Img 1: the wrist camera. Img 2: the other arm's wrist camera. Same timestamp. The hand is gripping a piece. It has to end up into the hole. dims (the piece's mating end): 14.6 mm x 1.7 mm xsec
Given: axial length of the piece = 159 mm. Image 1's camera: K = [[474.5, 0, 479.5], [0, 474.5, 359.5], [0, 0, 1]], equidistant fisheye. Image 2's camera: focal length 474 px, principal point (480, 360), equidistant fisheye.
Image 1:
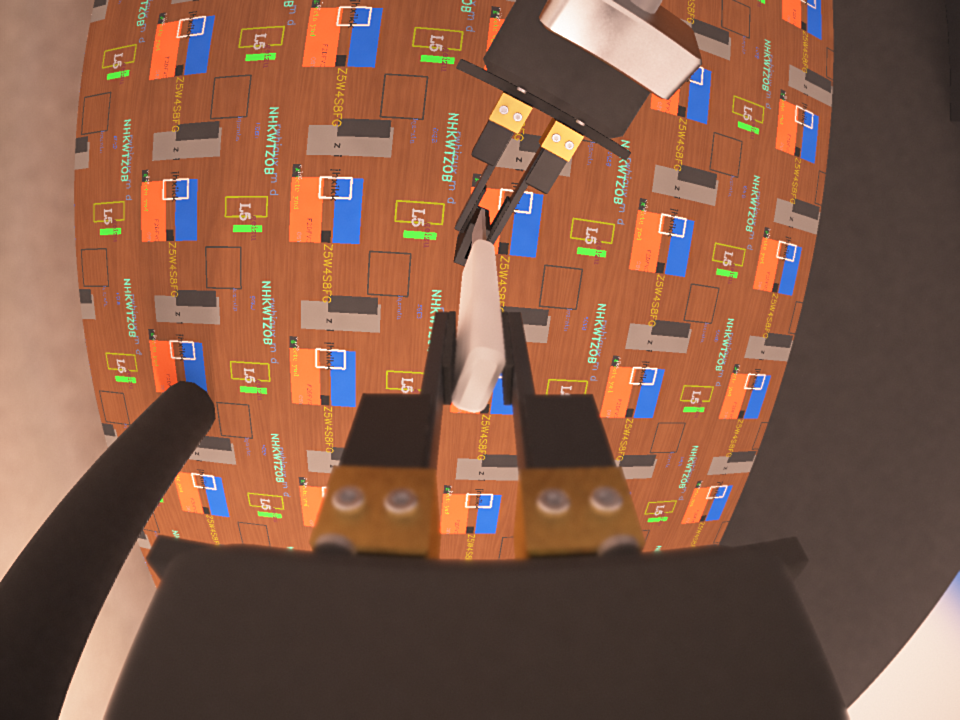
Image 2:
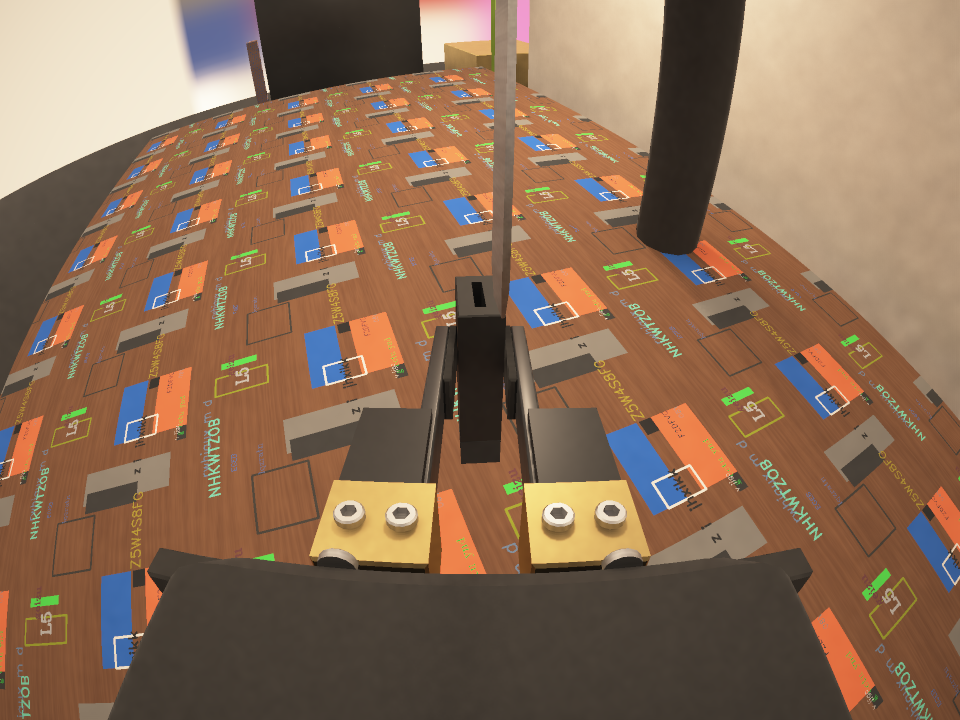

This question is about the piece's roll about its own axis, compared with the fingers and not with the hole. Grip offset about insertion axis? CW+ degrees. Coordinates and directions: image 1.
+20°

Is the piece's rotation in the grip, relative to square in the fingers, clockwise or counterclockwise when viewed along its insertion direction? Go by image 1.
Clockwise

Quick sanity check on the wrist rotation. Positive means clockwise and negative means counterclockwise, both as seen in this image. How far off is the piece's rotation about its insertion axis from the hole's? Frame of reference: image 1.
-3°

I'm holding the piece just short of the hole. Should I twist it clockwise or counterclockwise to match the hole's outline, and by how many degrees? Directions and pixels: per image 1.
Clockwise, 3 degrees.

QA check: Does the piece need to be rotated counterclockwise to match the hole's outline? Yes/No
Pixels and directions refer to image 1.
No

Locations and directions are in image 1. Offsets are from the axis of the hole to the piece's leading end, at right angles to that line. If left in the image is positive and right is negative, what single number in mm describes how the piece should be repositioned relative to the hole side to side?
+3 mm

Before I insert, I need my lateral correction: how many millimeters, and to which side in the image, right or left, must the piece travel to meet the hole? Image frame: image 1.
3 mm, left

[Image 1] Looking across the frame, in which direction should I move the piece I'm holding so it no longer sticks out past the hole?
To the left.

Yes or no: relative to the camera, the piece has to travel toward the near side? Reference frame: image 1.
No

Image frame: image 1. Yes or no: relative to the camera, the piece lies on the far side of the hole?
No

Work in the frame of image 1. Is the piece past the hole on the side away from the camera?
No
